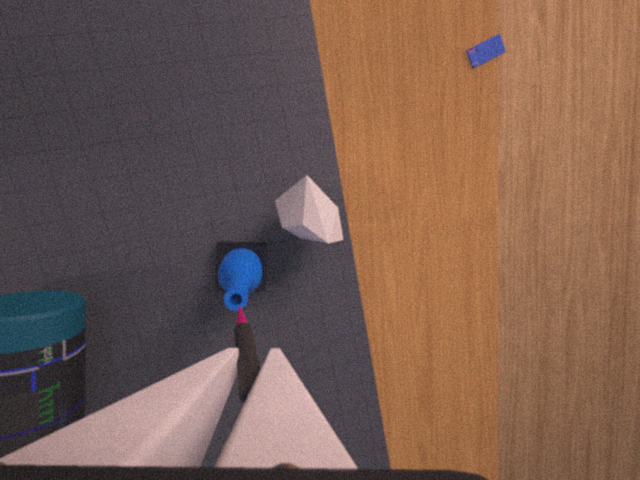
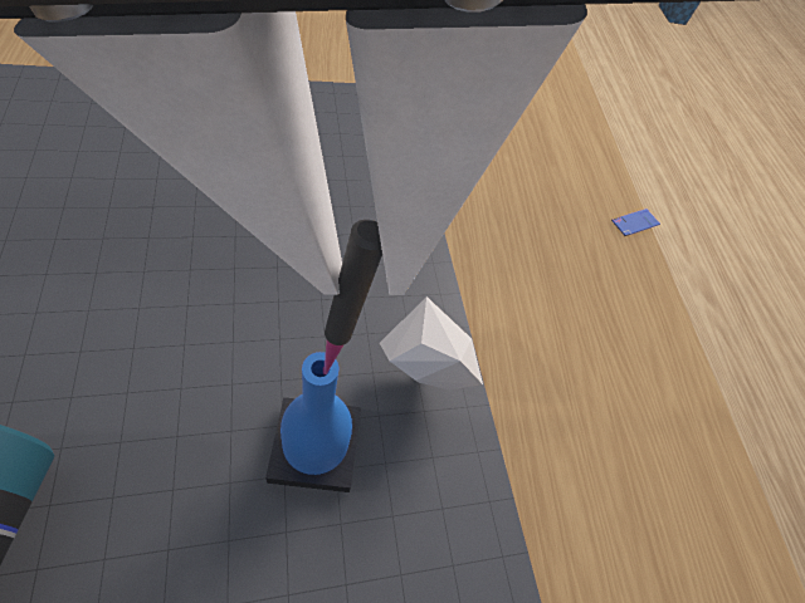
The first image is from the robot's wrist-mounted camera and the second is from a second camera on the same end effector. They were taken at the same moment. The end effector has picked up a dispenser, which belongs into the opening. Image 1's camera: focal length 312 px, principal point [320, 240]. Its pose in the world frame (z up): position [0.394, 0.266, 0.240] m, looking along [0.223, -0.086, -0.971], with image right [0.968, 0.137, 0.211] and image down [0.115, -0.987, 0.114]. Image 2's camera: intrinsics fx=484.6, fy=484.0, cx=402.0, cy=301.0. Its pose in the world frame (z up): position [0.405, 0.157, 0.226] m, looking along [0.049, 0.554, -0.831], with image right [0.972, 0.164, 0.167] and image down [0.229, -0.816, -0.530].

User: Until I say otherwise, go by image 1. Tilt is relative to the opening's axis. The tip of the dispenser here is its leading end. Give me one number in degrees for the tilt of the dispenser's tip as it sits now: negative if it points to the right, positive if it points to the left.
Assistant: +5.1°
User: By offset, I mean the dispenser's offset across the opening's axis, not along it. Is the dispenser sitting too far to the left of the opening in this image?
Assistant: No
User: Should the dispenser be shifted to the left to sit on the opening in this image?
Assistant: Yes
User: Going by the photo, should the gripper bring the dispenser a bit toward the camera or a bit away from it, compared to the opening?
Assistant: A bit toward the camera, 2.5 mm.
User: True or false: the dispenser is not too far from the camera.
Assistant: False
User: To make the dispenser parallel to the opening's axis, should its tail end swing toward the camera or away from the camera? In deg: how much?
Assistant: Toward, 1.0°
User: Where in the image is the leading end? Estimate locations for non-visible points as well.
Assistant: [239, 307]
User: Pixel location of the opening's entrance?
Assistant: [236, 299]
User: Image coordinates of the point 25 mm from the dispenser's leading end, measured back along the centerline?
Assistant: [242, 328]
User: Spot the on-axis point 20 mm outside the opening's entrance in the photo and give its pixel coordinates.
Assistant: [233, 313]
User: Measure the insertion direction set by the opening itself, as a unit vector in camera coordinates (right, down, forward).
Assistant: [-0.21, -0.11, 0.97]
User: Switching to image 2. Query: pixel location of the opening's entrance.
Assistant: [320, 368]
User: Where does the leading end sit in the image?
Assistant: [325, 372]
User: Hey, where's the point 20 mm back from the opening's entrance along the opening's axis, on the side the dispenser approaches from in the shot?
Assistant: [322, 338]
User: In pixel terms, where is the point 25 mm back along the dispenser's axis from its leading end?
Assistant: [337, 336]
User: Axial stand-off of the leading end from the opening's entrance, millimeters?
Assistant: 3.4 mm
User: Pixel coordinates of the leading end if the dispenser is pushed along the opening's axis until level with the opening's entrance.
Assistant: [325, 377]
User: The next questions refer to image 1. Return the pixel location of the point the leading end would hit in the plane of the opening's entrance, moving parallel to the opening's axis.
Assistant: [239, 304]
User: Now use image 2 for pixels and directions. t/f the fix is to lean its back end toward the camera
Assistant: false
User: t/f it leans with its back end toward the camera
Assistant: true
